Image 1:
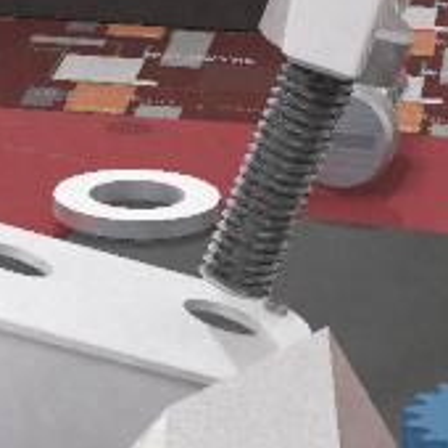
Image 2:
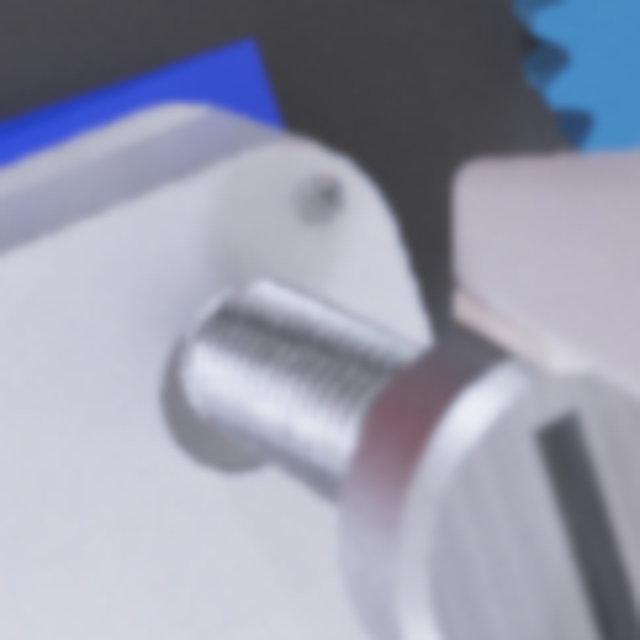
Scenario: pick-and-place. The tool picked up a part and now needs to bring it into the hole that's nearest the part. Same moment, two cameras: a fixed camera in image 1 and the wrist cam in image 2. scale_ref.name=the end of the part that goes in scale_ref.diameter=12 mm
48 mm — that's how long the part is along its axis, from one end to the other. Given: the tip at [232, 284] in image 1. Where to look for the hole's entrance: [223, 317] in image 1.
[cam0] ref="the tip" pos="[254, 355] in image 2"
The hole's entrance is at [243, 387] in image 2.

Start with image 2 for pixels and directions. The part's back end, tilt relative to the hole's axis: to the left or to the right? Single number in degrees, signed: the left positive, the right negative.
-4
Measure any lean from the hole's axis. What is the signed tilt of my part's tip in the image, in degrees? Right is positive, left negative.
-4°
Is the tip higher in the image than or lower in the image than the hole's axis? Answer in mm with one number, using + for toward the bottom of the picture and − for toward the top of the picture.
-3.6
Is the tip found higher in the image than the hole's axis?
yes
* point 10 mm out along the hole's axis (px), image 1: [243, 258]
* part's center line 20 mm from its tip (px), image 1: [280, 169]
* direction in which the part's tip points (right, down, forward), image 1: [-0.40, 0.86, 0.32]
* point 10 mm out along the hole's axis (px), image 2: [287, 420]
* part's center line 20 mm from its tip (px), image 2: [370, 420]
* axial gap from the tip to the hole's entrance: 4.5 mm
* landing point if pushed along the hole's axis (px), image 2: [235, 342]
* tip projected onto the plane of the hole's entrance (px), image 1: [223, 310]
